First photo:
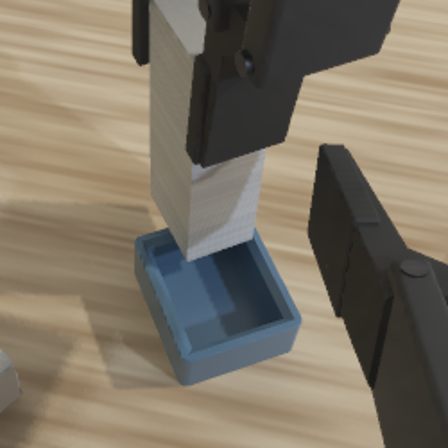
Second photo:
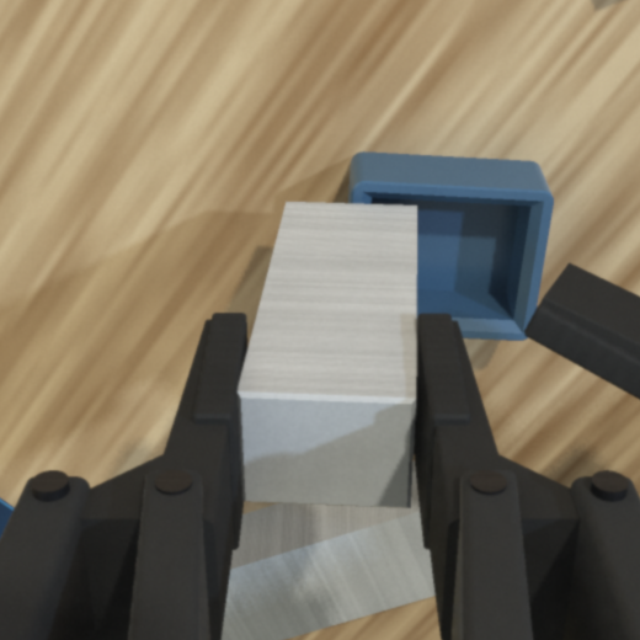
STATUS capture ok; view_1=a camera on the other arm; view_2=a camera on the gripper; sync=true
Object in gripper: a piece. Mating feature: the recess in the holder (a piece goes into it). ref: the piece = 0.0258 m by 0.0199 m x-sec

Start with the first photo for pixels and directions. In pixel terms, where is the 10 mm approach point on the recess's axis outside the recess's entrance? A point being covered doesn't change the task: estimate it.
(218, 260)
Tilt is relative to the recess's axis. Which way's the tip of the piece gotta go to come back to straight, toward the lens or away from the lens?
Away
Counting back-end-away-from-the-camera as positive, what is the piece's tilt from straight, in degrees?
3 degrees
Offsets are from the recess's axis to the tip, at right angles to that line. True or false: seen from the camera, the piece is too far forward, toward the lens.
False
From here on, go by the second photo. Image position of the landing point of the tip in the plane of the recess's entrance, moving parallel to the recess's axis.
(351, 246)
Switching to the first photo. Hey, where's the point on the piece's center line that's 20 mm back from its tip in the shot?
(203, 172)
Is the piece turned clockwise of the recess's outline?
No.
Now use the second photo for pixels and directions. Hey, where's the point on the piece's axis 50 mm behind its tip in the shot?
(335, 377)
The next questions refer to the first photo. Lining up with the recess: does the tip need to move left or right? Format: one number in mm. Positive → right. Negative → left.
6.7
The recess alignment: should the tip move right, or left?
Right
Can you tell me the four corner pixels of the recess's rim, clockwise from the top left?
(150, 245), (236, 219), (284, 315), (192, 345)
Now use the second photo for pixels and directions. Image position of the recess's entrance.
(445, 265)
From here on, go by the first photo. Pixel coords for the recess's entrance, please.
(215, 279)
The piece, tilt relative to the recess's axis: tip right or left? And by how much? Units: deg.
Right, 2 degrees
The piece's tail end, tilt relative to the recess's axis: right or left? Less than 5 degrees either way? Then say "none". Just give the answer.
none
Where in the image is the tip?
(200, 217)
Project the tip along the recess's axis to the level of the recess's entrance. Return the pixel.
(199, 219)
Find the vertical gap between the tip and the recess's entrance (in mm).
1.0 mm
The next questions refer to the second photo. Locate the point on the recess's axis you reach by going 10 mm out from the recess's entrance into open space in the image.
(449, 287)
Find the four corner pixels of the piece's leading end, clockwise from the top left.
(289, 203), (414, 207), (410, 291), (291, 287)
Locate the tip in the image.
(351, 248)
